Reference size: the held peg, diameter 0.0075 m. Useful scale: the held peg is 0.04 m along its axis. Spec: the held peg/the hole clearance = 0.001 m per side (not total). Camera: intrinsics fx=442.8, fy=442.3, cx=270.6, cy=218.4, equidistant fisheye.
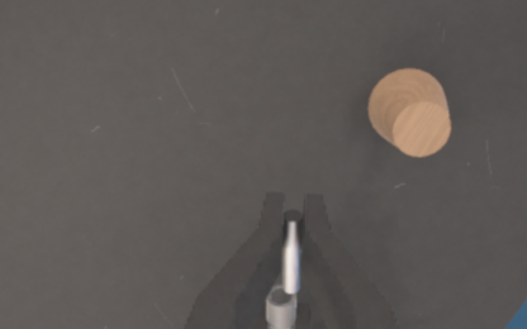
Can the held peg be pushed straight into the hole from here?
No. Shift the held peg 4.2 mm left and 0.8 mm toward the camera. Then push it straight in.
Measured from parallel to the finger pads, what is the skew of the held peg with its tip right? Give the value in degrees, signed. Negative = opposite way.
2.5
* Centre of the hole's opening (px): (281, 295)
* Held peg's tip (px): (291, 287)
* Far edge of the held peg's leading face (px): (291, 280)
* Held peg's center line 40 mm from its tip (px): (292, 216)
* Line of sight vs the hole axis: 39.7°
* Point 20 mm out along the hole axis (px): (281, 264)
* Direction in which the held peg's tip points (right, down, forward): [0.02, 0.76, 0.65]
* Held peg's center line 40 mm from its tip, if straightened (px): (293, 217)
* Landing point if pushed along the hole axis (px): (290, 294)
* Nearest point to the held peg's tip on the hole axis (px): (281, 288)
